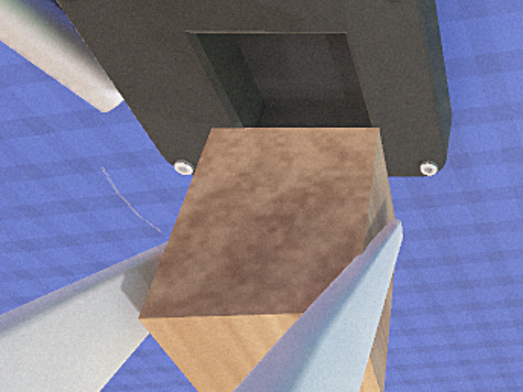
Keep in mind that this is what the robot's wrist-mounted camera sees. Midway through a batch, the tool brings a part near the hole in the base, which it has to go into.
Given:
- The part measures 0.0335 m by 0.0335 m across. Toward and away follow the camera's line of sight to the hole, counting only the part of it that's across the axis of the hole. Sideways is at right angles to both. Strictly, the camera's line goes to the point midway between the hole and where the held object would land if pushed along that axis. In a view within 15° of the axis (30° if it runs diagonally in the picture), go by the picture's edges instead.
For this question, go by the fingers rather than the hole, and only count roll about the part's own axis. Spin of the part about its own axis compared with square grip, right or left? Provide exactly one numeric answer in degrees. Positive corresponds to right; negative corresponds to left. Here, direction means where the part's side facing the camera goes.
3
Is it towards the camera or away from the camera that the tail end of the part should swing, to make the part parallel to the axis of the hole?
away
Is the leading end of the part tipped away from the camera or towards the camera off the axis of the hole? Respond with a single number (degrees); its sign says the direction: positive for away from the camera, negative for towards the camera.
4
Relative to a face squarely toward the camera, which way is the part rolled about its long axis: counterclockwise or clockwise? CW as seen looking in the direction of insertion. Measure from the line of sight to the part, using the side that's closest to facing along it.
counterclockwise
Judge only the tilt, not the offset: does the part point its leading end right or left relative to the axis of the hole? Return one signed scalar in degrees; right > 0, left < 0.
-3
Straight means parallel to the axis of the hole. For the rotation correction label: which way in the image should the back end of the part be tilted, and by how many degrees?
Left, 3°
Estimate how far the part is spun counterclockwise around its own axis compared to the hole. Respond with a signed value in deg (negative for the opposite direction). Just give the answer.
-4
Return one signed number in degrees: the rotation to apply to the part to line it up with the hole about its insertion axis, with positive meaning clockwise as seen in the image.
-4
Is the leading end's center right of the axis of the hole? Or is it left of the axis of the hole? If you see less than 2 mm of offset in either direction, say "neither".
right
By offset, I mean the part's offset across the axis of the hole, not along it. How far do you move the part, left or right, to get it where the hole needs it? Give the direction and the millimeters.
10.9 mm left
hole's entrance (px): (292, 97)
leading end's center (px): (314, 184)
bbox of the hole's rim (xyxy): [193, 37, 376, 147]
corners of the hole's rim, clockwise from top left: (193, 37), (344, 37), (376, 147), (249, 147)
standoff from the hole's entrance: 30.2 mm
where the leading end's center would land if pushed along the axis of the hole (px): (340, 98)
